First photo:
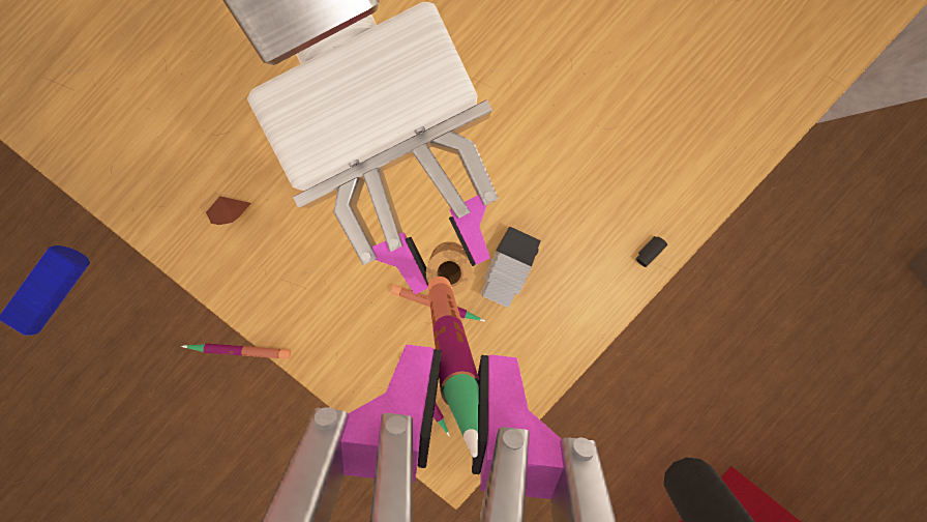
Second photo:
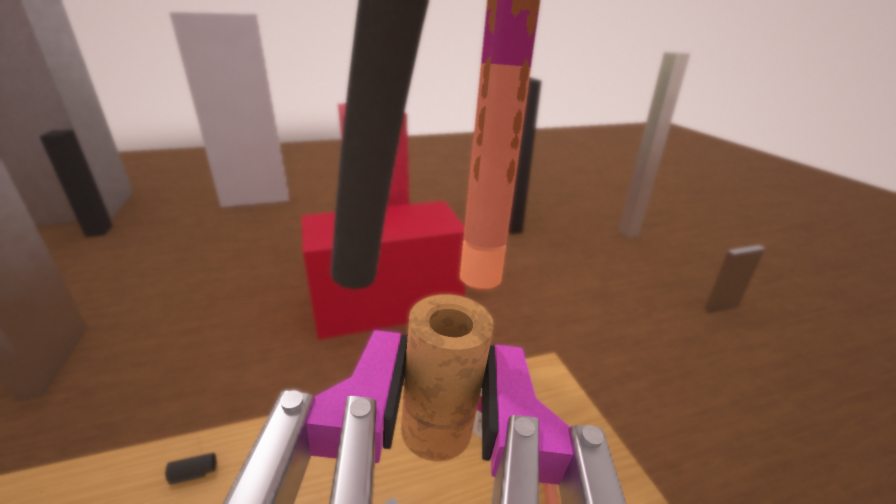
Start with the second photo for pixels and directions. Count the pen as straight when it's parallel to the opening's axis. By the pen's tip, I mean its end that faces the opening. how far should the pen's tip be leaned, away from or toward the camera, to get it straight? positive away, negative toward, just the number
+7°
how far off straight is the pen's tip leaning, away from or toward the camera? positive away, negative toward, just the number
-7°
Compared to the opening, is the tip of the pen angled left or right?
Right.
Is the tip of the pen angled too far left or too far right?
Too far right
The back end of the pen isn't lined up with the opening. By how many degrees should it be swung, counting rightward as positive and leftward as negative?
+2°
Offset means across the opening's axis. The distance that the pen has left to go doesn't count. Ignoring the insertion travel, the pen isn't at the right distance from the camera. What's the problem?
It's too far from the camera.
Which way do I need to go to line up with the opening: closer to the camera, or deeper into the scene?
Closer to the camera.
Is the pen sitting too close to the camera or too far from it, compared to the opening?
Too far
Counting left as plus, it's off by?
-5.6 mm
